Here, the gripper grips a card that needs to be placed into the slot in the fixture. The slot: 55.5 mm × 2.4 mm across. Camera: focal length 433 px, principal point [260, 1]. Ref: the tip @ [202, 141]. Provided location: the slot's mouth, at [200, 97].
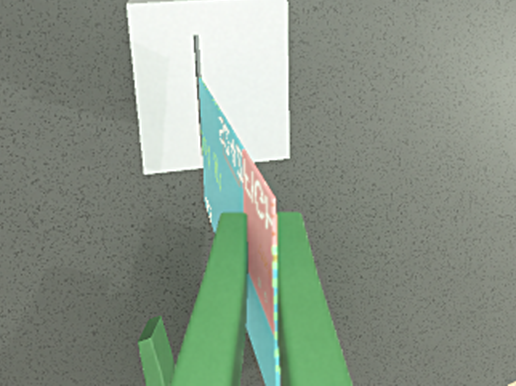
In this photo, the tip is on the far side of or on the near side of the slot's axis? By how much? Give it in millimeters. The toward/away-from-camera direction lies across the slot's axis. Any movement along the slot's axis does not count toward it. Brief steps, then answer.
Tip at [202, 141], slot at [200, 97]
Gap along the axis ≈ 11.0 mm
Pushed straight in, it lands at [202, 127]
Its miss has a component of 30.4 px to the far side
Scale that way ≈ 2.15 px/mm
Offset = 30.4 / 2.15 = 14.1 mm
Answer: 14.1 mm to the far side
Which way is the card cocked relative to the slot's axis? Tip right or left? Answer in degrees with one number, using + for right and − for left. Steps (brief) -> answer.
Tip at [202, 141]
50 mm back along its center line: [234, 215]
If it were straight, that would be at [205, 232]
The difference has a component of 29.4 px right
At about 3.41 px/mm, that's 29.4 / 3.41 = 8.6 mm
Its tail end leans asin(8.6 / 50) = 10° that way, so its tip points left
Answer: -10
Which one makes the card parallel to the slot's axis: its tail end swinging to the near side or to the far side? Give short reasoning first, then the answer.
Tip at [202, 141]
50 mm back along its center line: [234, 215]
If it were straight, that would be at [205, 232]
The difference has a component of 12.4 px to the near side
At about 2.91 px/mm, that's 12.4 / 2.91 = 4.3 mm
Its tail end leans asin(4.3 / 50) = 5° that way, so its tip points to the far side
Answer: Far side
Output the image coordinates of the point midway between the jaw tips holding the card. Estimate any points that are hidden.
[260, 240]
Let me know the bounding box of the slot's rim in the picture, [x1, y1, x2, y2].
[193, 34, 206, 156]
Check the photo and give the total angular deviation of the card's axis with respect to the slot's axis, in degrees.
11
